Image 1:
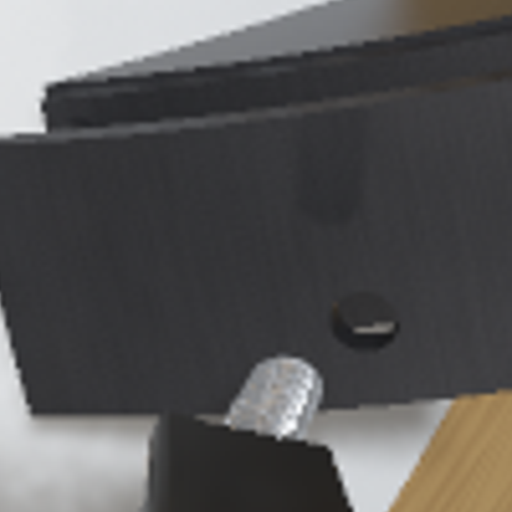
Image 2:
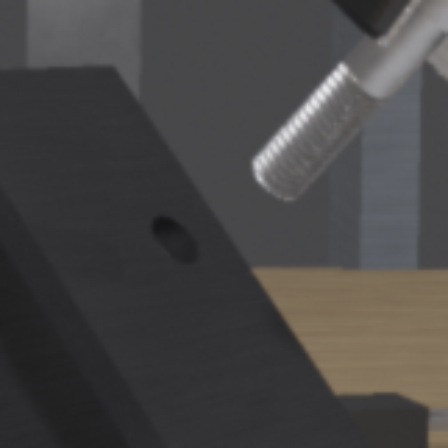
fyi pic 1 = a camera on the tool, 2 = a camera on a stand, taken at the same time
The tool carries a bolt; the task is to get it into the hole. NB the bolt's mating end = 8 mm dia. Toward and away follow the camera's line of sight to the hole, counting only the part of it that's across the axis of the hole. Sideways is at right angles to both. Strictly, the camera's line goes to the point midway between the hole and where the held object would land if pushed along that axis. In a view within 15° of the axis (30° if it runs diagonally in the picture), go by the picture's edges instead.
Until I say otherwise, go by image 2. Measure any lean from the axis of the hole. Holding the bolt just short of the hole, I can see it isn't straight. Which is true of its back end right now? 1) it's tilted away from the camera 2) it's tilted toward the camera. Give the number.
2

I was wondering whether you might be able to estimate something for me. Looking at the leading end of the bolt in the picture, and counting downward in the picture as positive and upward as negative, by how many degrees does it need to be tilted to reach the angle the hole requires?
-3°

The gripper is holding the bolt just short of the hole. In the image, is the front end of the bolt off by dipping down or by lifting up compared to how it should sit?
down

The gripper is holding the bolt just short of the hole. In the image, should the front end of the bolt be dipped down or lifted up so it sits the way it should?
up

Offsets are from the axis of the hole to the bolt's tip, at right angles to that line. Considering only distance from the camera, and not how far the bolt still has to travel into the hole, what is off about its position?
It is too close to the camera

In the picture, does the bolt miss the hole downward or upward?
It misses downward in the picture.
